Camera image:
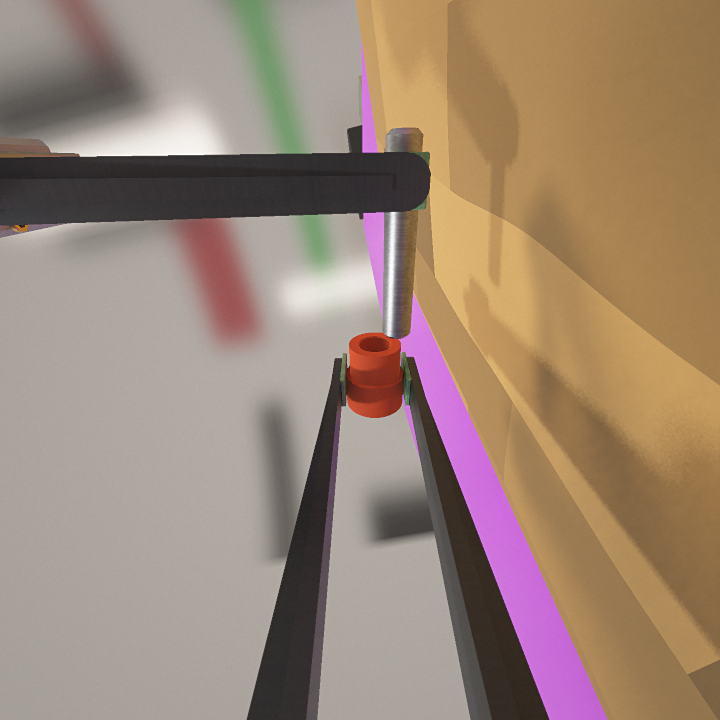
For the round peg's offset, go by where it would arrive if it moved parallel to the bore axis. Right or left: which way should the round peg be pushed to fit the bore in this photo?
It should be pushed to the left.

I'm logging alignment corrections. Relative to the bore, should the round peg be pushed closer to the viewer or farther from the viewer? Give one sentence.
It should be pushed farther from the viewer.
